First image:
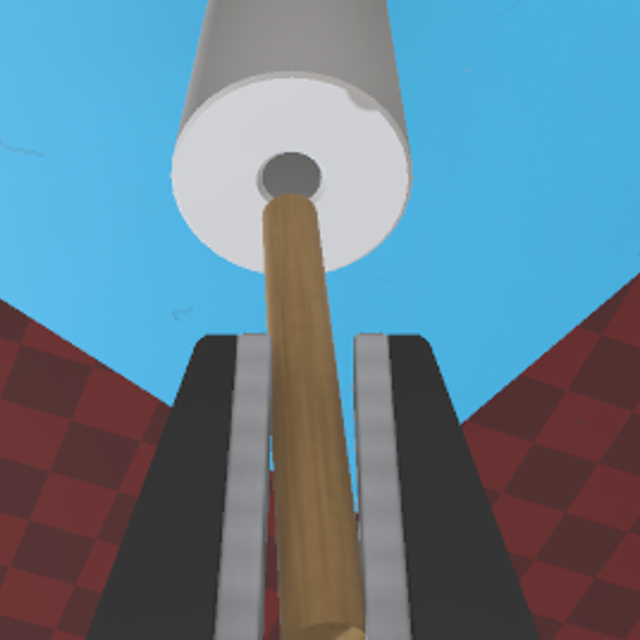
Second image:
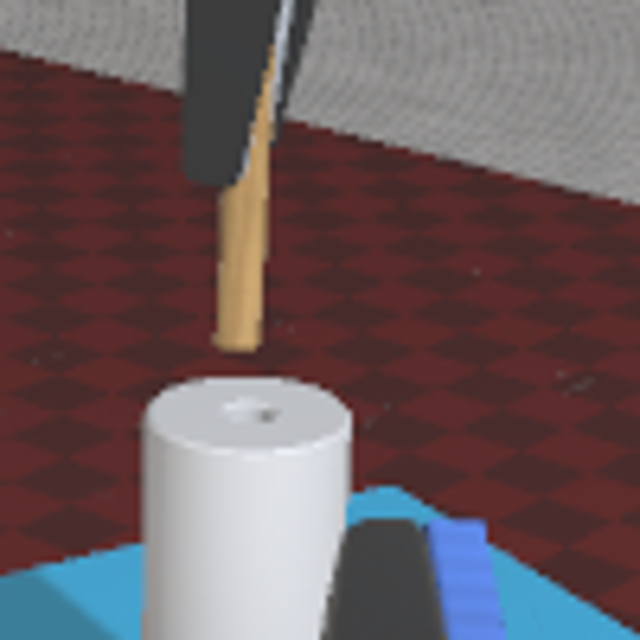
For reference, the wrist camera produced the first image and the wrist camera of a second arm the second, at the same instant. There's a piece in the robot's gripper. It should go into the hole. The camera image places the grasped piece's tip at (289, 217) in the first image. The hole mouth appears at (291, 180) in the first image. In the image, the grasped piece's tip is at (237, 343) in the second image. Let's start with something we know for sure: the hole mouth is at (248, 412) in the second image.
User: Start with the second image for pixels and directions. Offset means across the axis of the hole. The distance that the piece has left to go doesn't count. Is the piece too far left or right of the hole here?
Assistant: left
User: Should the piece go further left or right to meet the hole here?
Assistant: right
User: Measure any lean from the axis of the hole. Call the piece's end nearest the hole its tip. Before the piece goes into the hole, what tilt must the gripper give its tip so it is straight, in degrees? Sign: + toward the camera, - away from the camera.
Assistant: -3.9°
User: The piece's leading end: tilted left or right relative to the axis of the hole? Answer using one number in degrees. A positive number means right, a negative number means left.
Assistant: -1.0
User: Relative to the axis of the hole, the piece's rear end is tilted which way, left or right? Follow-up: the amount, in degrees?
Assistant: 1.0 degrees right
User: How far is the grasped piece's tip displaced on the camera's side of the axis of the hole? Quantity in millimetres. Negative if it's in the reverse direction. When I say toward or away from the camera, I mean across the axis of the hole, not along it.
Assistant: -0.4
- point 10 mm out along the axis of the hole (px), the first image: (289, 259)
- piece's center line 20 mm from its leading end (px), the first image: (307, 426)
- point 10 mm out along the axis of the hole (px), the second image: (251, 312)
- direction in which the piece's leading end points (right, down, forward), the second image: [-0.02, 0.92, 0.39]
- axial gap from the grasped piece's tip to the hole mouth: 6.7 mm
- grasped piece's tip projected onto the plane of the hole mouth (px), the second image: (235, 410)
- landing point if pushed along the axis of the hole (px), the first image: (291, 167)
